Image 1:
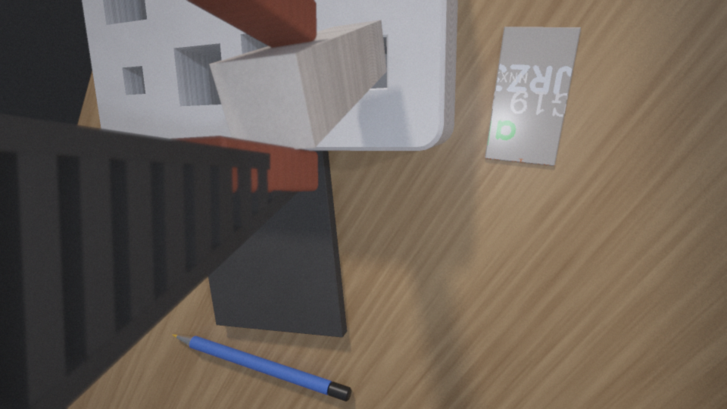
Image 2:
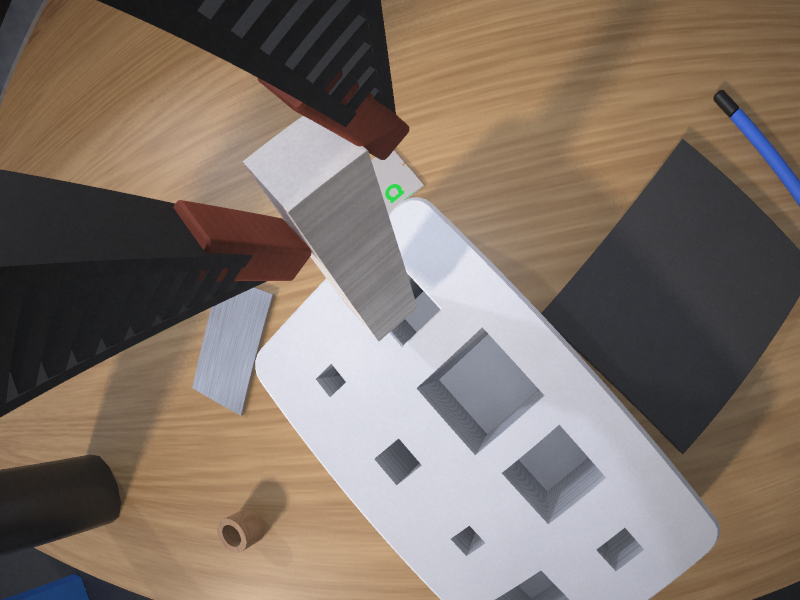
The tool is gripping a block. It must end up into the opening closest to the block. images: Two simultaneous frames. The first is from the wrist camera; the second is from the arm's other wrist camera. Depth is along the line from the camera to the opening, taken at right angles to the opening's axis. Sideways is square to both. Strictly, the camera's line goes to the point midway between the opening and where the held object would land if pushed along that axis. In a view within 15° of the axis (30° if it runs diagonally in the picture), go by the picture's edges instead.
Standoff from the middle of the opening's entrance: 11 mm
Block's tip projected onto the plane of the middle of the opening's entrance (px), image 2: (392, 309)
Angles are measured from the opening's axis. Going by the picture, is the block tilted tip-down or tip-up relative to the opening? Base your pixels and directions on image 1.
tip-up
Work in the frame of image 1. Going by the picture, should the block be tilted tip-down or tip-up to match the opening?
tip-down
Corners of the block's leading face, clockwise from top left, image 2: (347, 306), (384, 274), (417, 307), (378, 342)
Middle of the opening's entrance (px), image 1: (363, 64)
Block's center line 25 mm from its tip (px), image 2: (365, 277)
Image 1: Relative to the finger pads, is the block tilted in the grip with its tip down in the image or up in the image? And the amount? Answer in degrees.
25.6 degrees up
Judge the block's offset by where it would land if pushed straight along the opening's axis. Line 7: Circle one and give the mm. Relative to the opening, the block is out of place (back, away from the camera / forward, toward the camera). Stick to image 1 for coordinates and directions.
Forward, toward the camera, 1 mm
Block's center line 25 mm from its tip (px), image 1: (342, 60)
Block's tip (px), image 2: (381, 307)
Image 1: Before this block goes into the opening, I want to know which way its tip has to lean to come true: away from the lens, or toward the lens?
Toward the lens
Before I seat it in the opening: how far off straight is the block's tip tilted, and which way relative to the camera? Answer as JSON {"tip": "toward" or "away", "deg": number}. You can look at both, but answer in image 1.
{"tip": "away", "deg": 12.4}
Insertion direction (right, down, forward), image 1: [0.33, -0.19, 0.92]
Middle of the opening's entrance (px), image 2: (404, 308)
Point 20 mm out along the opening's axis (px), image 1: (344, 55)
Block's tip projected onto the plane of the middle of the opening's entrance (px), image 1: (370, 54)
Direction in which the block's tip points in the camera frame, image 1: [0.22, -0.48, 0.85]
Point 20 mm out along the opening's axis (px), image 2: (385, 303)
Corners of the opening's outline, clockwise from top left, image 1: (340, 40), (386, 36), (386, 87), (342, 89)
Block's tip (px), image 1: (360, 49)
